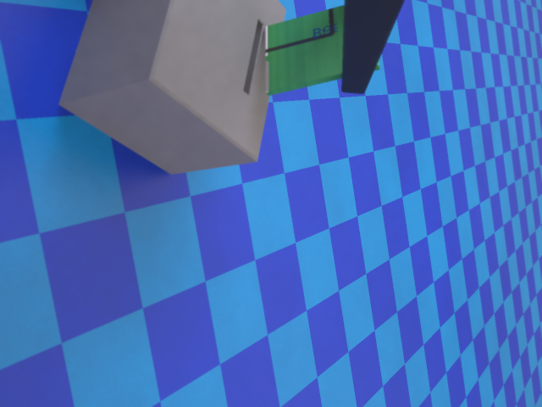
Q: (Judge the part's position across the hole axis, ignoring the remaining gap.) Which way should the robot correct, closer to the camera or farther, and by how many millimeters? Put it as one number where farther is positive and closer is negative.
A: -2 mm
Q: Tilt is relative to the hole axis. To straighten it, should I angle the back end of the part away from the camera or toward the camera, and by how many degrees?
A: Toward the camera, 17 degrees
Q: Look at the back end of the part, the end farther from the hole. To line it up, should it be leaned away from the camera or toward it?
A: Toward it
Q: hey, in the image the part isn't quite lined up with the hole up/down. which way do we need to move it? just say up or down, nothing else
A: up
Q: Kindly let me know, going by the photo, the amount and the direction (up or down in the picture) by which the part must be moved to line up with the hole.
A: Up, 2 mm
